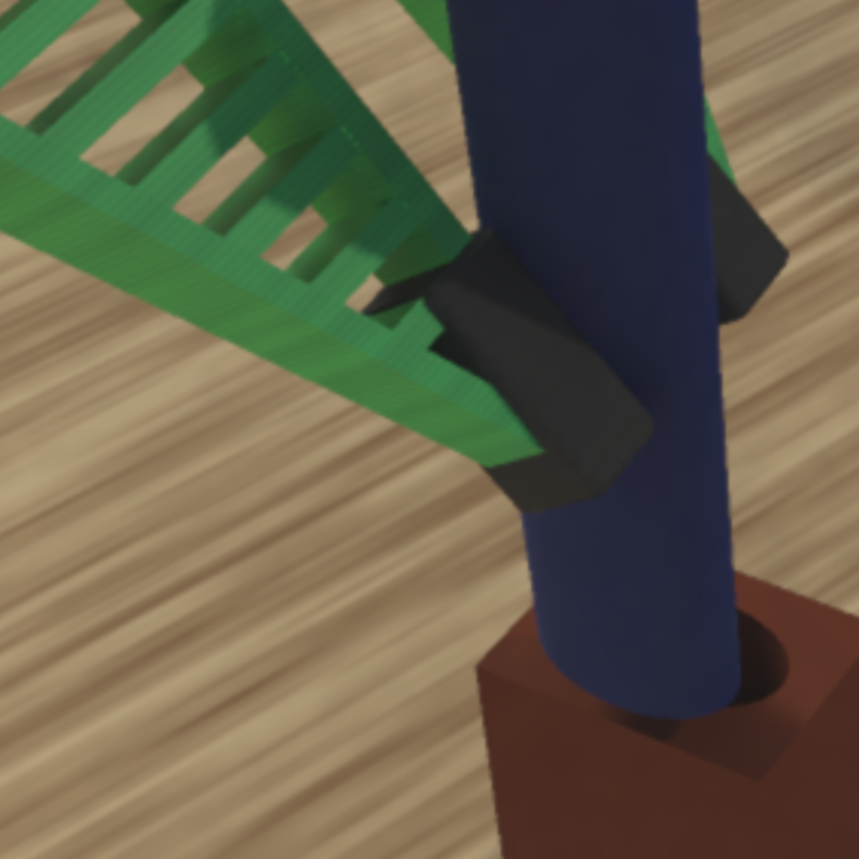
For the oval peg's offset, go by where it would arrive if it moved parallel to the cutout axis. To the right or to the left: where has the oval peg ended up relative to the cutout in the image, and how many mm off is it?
To the left, 3.0 mm
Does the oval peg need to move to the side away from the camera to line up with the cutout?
Yes
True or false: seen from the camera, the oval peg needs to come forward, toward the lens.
False
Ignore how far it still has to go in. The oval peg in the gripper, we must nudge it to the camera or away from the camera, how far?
Away from the camera, 4.2 mm.
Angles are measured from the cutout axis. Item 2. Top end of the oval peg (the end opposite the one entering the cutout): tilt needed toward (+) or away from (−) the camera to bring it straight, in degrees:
-10°
